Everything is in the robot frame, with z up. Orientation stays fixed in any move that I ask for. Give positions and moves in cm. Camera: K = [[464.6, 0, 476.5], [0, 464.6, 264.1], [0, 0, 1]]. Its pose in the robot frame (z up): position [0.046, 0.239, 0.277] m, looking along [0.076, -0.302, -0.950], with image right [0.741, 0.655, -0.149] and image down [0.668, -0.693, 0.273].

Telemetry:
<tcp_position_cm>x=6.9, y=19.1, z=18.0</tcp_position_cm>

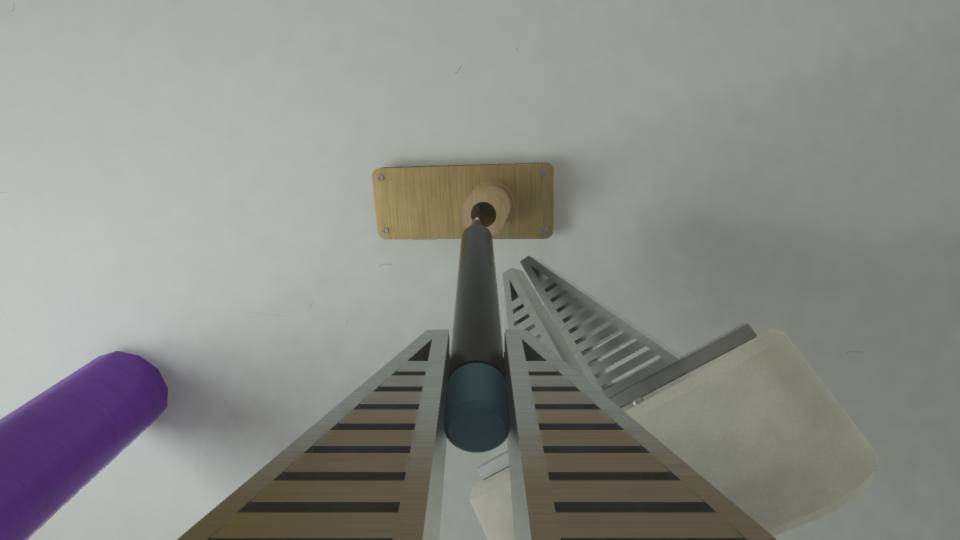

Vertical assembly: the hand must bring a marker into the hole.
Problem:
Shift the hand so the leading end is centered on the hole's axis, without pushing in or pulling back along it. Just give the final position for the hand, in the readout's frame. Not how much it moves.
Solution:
x=7.0, y=19.0, z=18.0
